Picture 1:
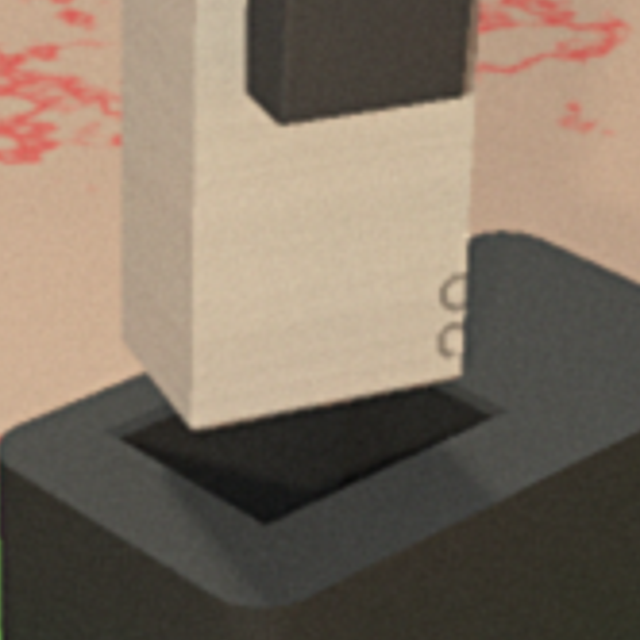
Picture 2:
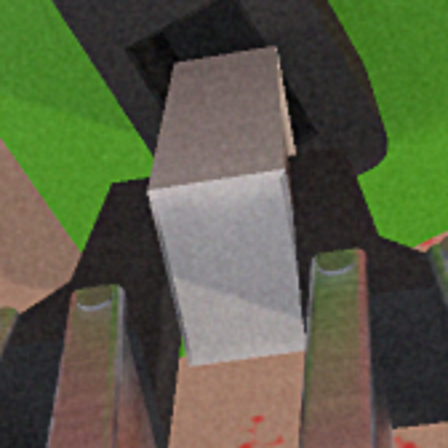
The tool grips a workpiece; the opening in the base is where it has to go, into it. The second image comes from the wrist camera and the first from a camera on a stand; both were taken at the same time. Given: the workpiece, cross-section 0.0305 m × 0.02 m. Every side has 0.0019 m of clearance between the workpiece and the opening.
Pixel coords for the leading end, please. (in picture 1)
[290, 365]
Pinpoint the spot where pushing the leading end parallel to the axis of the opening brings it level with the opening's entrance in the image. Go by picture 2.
[239, 106]
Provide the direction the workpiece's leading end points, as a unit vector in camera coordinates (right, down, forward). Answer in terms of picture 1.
[-0.04, 0.91, 0.41]
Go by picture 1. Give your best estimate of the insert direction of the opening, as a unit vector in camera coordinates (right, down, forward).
[-0.04, 0.91, 0.41]
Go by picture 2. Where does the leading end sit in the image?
[239, 124]
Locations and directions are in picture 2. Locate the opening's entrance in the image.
[222, 92]
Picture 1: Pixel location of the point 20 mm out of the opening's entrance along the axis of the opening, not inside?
[313, 257]
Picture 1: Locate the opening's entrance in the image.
[308, 420]
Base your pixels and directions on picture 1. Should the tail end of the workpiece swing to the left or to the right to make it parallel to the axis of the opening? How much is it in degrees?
0°
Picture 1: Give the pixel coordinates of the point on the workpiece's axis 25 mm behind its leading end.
[295, 153]
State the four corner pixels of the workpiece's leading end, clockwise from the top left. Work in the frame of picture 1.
[133, 350], [376, 305], [448, 379], [196, 430]
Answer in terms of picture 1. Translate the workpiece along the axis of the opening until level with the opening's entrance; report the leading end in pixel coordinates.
[288, 440]
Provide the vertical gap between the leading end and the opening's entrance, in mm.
9 mm
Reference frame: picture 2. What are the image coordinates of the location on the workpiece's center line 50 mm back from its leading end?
[235, 254]
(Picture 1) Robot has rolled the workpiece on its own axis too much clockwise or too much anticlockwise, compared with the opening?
clockwise
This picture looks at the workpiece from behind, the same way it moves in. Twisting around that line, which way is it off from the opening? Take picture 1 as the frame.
Clockwise.
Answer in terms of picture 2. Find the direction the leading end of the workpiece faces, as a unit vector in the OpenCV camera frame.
[0.04, -0.35, 0.94]
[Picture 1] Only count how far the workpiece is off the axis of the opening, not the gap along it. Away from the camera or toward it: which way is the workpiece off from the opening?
toward
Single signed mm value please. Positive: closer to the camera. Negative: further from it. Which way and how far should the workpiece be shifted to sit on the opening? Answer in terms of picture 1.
-4
